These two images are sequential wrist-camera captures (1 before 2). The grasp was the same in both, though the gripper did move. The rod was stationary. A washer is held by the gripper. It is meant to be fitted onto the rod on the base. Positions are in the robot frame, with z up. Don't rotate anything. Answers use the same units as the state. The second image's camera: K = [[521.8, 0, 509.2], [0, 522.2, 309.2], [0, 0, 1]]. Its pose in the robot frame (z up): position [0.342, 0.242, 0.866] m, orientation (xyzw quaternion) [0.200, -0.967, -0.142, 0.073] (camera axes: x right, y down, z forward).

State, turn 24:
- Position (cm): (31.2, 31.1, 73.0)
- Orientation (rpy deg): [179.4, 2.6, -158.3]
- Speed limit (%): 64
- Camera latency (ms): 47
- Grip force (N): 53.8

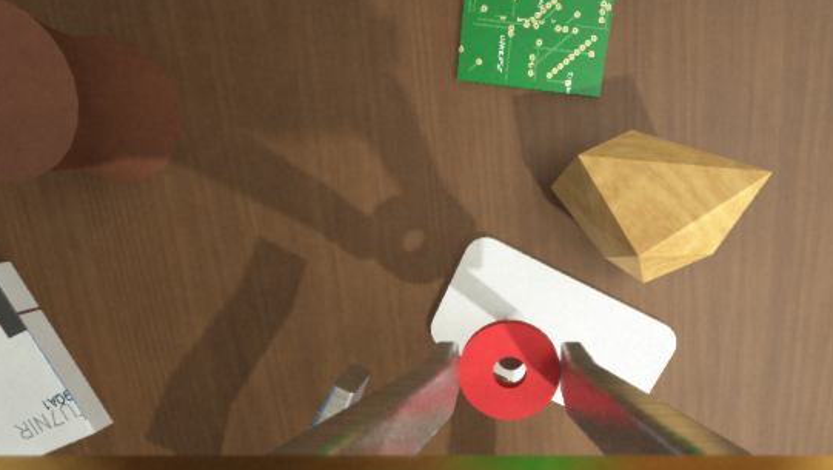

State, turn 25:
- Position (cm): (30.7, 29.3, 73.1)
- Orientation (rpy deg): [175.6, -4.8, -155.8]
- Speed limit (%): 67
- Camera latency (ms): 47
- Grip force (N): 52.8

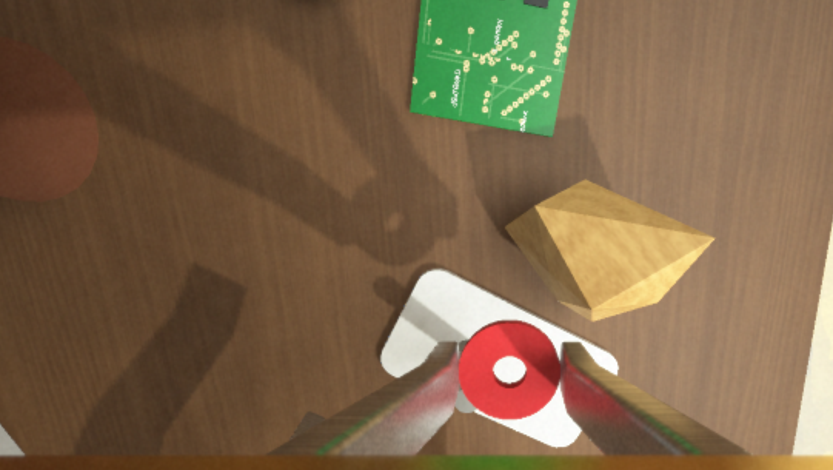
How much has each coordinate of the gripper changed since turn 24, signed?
(-0.5, -1.8, 0.1)
